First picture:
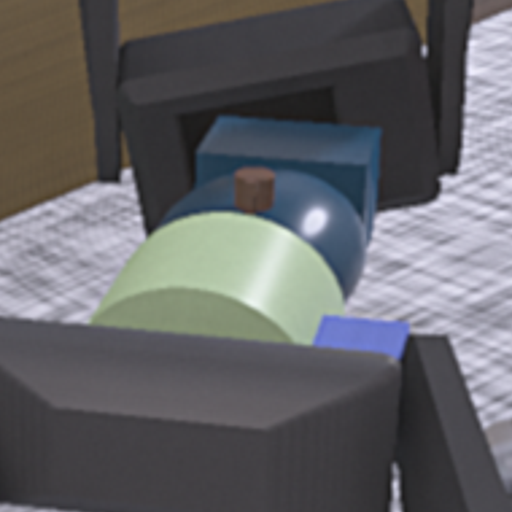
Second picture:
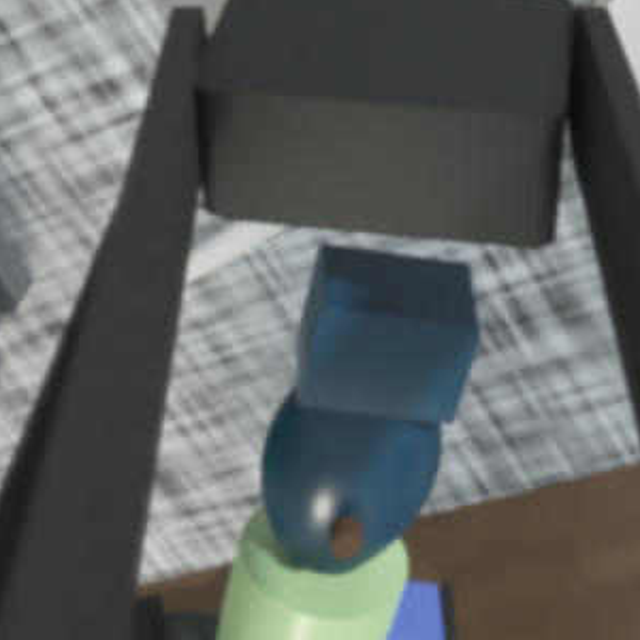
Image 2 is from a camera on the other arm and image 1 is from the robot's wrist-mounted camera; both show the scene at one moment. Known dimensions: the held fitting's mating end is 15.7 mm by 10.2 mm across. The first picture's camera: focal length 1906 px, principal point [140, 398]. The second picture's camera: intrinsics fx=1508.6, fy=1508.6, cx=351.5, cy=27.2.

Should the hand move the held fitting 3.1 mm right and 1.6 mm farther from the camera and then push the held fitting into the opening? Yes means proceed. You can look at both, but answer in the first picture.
No. That move goes the wrong way. Tilt the held fitting's tail end 12 deg right and 5 deg farther from the camera, pivoting on its tip. Twist it 11 deg counterclockwise, as seen from its tail end. Shift the held fitting 3.1 mm left and 1.6 mm farther from the camera. Then push it straight in.
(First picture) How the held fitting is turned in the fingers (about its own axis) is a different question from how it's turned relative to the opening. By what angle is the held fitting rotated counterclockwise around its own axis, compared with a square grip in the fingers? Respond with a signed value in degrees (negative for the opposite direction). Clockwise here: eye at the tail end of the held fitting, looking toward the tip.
0
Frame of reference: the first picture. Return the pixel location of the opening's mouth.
[263, 151]
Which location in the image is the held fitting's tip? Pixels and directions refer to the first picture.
[298, 170]
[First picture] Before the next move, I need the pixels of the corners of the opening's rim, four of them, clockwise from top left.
[179, 118], [332, 89], [347, 183], [197, 210]
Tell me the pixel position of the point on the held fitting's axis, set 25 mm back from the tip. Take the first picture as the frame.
[256, 258]
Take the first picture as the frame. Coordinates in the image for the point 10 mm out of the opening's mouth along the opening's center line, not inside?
[269, 186]
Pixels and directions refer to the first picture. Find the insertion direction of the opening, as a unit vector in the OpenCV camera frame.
[0.00, -0.47, 0.88]
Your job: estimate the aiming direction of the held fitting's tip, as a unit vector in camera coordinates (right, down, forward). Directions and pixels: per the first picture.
[0.22, -0.41, 0.88]
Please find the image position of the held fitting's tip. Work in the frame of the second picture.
[399, 284]
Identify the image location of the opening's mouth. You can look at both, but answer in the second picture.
[369, 181]
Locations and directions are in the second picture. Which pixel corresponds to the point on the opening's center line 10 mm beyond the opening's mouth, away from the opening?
[370, 261]
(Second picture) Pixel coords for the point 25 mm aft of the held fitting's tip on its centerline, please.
[348, 467]
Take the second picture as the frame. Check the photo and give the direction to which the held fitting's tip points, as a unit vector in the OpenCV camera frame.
[0.20, -0.85, -0.48]
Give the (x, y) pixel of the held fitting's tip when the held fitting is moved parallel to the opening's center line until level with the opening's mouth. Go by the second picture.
[399, 195]
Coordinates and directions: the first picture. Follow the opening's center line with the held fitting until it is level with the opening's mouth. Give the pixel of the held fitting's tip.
[290, 131]
